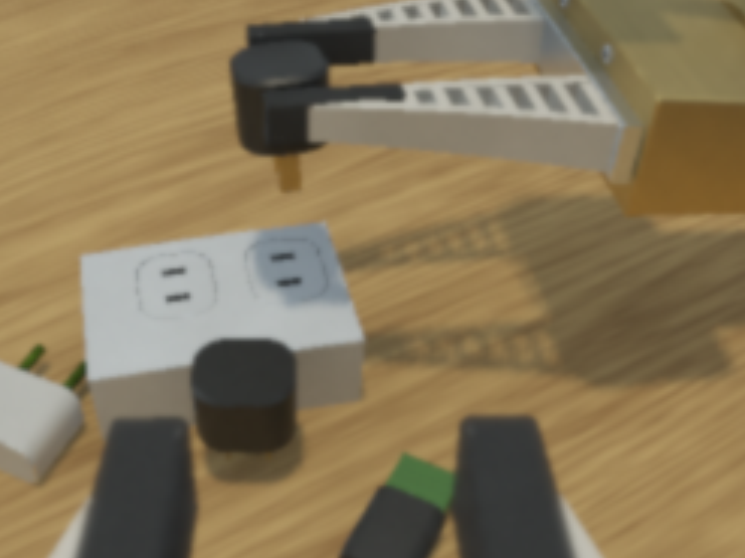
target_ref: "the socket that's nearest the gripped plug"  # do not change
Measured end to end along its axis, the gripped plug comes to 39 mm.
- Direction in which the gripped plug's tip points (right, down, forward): [0.06, 0.66, 0.75]
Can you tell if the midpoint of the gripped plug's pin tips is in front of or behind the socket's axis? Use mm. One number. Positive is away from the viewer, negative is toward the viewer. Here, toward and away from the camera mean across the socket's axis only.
-5.0
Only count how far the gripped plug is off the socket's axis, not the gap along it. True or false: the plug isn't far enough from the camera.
True
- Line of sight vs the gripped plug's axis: 61.1 degrees
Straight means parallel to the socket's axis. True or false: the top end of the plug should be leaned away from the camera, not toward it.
False
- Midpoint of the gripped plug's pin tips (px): (288, 181)
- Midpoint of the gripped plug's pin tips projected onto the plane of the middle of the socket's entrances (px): (289, 279)
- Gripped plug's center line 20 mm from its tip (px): (283, 121)
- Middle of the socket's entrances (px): (285, 269)
